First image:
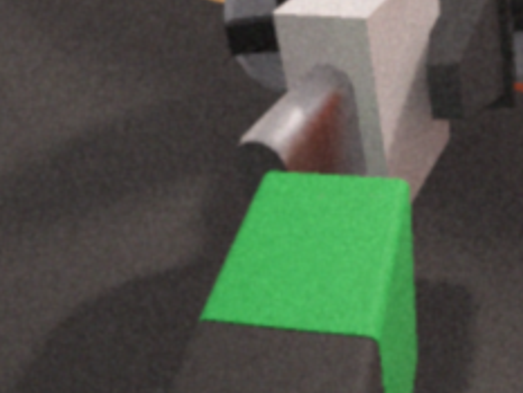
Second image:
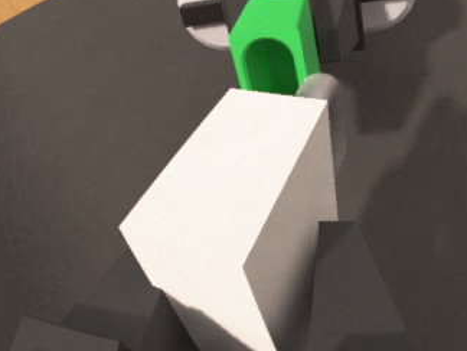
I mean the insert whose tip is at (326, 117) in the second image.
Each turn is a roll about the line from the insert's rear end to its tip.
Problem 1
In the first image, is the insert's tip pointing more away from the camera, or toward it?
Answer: toward
